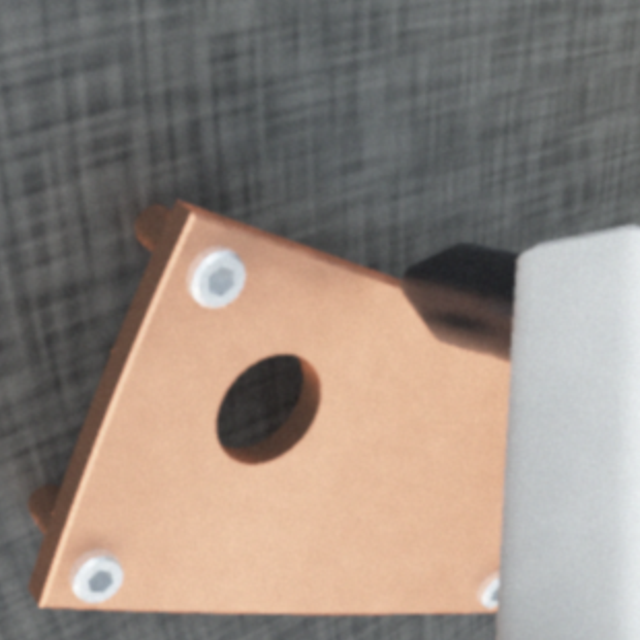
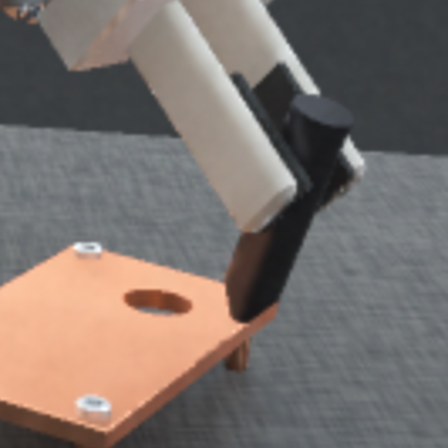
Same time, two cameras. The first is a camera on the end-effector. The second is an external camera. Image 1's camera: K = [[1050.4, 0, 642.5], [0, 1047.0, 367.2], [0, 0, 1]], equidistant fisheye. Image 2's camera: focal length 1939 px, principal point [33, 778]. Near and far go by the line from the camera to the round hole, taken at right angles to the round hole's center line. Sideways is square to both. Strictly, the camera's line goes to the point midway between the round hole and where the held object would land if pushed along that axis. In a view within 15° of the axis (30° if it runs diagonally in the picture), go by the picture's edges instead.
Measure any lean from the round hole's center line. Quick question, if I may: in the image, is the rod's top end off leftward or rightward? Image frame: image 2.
It is off 11.1° rightward.
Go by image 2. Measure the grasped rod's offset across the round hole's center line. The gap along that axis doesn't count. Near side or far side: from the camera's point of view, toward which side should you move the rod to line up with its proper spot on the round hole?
Far side
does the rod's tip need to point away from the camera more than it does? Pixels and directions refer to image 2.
no
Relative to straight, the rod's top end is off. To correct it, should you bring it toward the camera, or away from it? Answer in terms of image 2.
away
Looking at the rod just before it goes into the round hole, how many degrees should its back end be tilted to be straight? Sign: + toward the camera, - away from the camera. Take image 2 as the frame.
-8.2°
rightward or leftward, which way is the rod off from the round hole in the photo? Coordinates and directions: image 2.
rightward
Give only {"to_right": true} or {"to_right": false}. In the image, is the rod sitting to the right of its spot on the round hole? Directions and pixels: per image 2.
{"to_right": true}
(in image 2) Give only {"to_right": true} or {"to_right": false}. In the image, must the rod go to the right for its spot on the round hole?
{"to_right": false}
